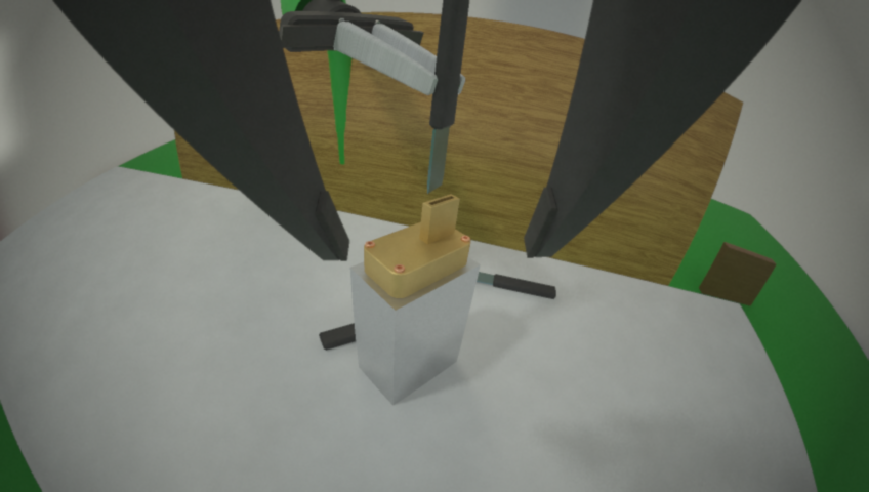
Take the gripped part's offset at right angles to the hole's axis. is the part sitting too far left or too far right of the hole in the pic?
too far left
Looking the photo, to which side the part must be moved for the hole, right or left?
Right
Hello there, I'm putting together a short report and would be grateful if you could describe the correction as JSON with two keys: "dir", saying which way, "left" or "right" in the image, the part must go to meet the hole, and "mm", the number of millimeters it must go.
{"dir": "right", "mm": 5.7}
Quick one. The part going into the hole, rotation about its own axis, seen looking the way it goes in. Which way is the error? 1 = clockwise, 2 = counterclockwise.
2
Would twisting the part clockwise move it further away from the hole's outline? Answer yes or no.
No
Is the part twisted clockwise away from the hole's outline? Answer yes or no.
No
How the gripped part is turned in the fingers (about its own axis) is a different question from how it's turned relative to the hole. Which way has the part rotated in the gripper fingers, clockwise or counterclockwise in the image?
Counterclockwise
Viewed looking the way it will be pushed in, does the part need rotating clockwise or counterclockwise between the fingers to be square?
clockwise
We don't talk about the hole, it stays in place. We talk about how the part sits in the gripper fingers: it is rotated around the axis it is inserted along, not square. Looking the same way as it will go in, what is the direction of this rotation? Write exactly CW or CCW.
CCW
